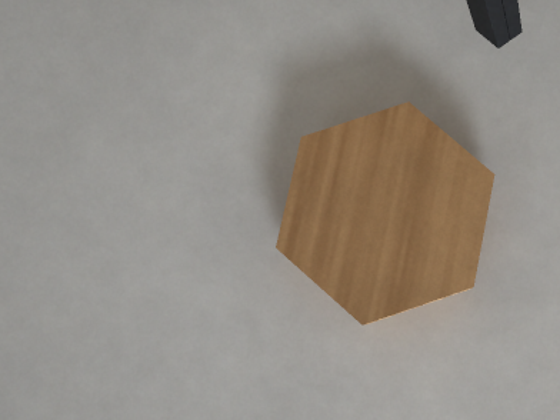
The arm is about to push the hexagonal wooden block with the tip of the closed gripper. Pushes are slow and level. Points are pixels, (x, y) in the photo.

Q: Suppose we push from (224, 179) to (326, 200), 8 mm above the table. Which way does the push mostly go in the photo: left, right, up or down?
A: right

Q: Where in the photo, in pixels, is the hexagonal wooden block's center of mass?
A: (387, 214)

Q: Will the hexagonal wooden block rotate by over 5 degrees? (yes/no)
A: no
